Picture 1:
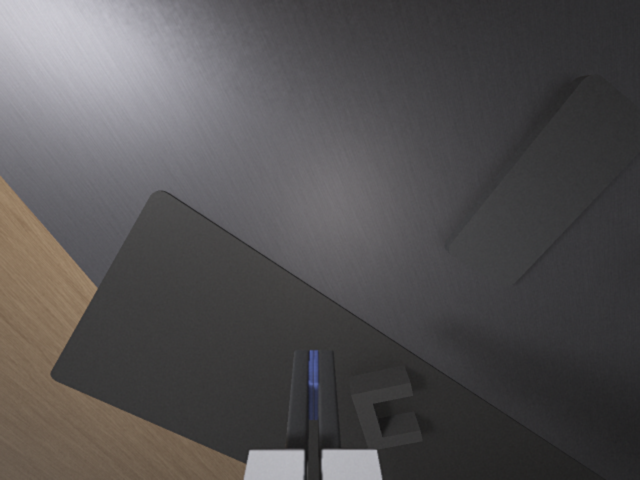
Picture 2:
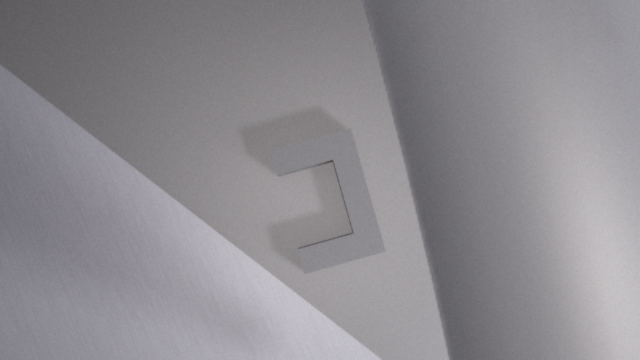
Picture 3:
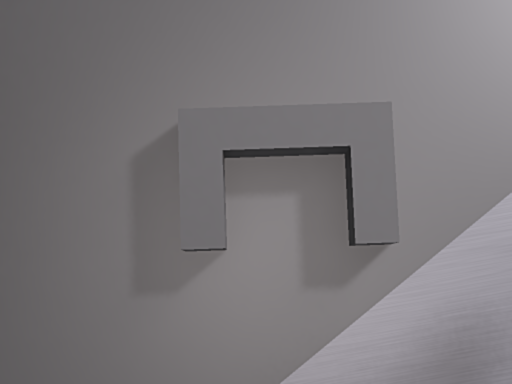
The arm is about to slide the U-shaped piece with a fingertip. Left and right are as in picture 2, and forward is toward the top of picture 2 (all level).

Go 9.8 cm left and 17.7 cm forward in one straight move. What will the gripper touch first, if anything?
Nothing
